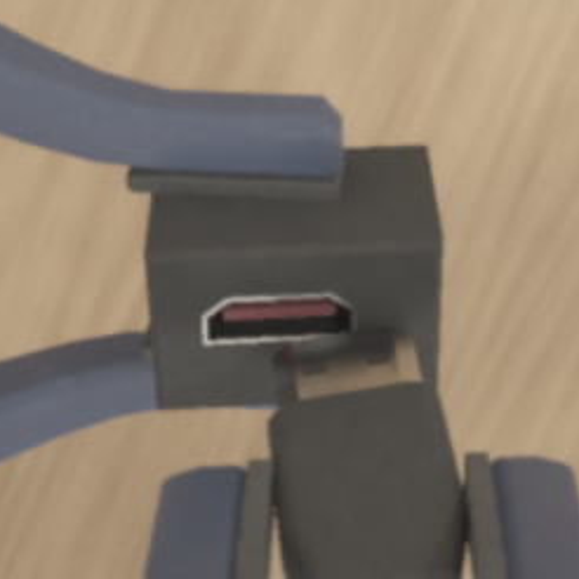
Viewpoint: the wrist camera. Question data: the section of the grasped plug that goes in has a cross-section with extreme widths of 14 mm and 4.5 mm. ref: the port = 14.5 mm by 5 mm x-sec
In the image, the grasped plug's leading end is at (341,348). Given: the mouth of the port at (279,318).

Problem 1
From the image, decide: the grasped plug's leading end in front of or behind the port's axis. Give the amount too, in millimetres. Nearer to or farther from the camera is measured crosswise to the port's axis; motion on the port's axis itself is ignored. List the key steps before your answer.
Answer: Tip at (341,348), port at (279,318)
Gap along the axis ≈ 1.9 mm
Pushed straight in, it lands at (340,333)
Its miss has a component of 19.5 px away from the viewer
Scale that way ≈ 7.56 px/mm
Offset = 19.5 / 7.56 = 2.6 mm
Answer: Behind, 2.6 mm
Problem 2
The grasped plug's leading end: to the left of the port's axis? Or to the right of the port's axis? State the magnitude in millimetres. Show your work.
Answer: Tip at (341,348), port at (279,318)
Gap along the axis ≈ 1.9 mm
Pushed straight in, it lands at (340,333)
Its miss has a component of 60.6 px to the right
Scale that way ≈ 9.98 px/mm
Offset = 60.6 / 9.98 = 6.1 mm
Answer: Right, 6.1 mm
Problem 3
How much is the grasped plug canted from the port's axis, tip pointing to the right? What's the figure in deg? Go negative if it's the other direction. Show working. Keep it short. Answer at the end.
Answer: Tip at (341,348)
20 mm back along its center line: (372,524)
If it were straight, that would be at (353,523)
The difference has a component of 19.9 px to the right
At about 11.65 px/mm, that's 19.9 / 11.65 = 1.7 mm
Its back end leans asin(1.7 / 20) = 5° that way, so its tip points to the left
Answer: -5
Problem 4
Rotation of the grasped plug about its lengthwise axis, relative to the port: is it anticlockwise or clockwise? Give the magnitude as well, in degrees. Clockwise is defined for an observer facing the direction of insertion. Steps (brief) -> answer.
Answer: Across its tip, its midline runs from (271,359) to (410,336)
Matched to the port, that would run from (271,356) to (410,339)
So it's rolled about 3° anticlockwise
Answer: Anticlockwise, 3°
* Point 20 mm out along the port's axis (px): (280,488)
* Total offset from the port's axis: 6.6 mm
